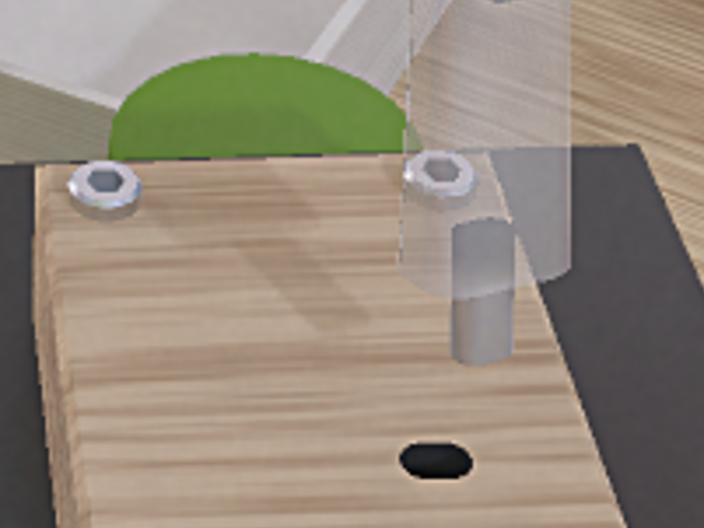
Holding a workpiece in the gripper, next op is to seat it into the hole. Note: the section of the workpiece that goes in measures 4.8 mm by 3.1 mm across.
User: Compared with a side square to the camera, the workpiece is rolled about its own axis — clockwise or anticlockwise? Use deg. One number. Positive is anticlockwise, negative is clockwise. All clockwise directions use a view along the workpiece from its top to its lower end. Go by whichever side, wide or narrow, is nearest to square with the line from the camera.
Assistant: +35
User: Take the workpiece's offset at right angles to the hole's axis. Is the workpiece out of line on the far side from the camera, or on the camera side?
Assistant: On the far side from the camera, 3.0 mm.
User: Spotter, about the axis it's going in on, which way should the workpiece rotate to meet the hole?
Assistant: Clockwise
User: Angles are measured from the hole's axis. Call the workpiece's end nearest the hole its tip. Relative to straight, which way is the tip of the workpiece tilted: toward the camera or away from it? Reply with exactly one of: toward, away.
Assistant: toward
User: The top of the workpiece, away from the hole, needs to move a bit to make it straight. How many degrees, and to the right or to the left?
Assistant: 5° to the right
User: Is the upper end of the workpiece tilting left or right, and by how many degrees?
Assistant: Left, 5 degrees
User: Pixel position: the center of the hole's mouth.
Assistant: [435, 460]
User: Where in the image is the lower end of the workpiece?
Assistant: [481, 354]
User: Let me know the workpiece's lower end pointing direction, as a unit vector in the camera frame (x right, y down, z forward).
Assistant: [0.04, 0.96, 0.26]
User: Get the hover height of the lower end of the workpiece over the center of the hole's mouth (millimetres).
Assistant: 8.4
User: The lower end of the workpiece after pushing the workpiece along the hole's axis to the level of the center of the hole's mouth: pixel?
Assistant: [470, 438]
